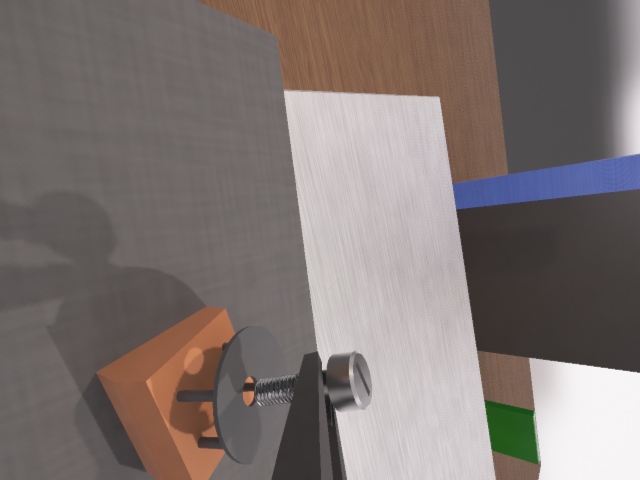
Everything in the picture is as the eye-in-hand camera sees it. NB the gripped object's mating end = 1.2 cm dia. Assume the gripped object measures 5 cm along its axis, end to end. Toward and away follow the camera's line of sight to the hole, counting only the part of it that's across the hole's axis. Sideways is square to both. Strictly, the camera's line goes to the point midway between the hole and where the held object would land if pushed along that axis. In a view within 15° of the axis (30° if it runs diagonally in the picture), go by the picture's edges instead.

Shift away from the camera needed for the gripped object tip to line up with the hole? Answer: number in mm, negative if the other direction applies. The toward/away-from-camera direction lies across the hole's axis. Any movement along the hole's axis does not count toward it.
5

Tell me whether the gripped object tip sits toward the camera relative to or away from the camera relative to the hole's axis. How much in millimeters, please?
Toward, 5 mm

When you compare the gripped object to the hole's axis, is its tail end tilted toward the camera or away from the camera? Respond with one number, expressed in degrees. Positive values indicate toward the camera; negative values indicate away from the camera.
4

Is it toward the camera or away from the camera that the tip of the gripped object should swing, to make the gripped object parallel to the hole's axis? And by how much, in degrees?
Toward, 4°

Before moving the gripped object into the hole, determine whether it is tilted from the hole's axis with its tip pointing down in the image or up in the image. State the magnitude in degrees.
Down, 5°

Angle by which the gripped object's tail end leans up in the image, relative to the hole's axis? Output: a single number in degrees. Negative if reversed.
5

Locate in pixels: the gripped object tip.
(261, 392)

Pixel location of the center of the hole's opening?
(250, 391)

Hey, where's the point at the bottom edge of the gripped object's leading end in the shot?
(261, 406)

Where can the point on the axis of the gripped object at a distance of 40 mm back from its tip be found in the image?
(340, 382)

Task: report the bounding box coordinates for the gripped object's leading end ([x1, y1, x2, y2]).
[253, 379, 268, 406]

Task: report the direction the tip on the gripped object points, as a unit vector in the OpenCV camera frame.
[-0.89, 0.27, 0.38]

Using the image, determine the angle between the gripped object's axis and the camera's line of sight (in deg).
55°

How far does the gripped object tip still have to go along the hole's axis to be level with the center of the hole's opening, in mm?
9 mm

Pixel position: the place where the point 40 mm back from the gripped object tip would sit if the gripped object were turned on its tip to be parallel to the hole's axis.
(343, 391)

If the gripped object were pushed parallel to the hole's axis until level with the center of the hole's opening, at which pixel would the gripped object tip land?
(244, 392)

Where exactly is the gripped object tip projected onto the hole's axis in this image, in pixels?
(267, 390)

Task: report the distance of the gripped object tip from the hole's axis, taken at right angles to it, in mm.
5 mm
